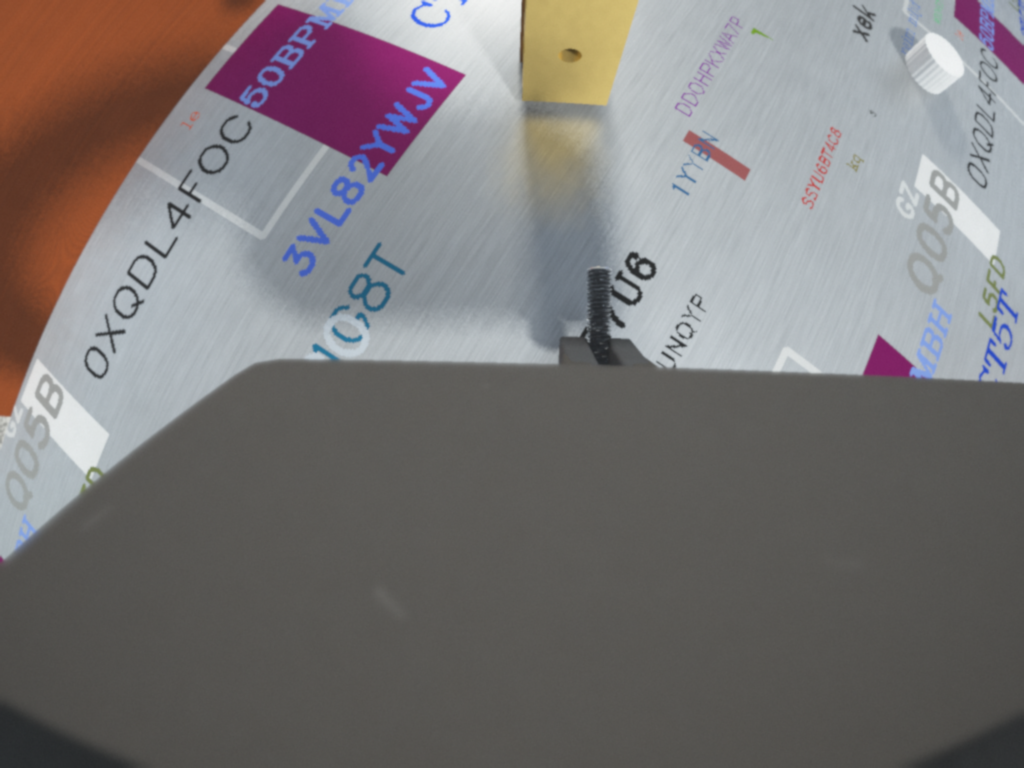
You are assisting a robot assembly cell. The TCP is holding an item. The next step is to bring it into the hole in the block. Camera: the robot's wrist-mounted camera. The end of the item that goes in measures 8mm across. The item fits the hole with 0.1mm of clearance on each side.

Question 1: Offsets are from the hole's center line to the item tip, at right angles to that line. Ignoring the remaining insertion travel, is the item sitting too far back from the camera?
Yes.
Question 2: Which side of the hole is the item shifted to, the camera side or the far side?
The far side, 2.3 mm.
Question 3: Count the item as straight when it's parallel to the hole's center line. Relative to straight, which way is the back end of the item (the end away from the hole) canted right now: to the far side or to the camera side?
Far side
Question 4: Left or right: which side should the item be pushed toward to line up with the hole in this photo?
left
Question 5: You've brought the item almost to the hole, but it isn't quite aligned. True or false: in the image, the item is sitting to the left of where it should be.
False
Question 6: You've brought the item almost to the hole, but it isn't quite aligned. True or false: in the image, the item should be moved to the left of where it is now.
True
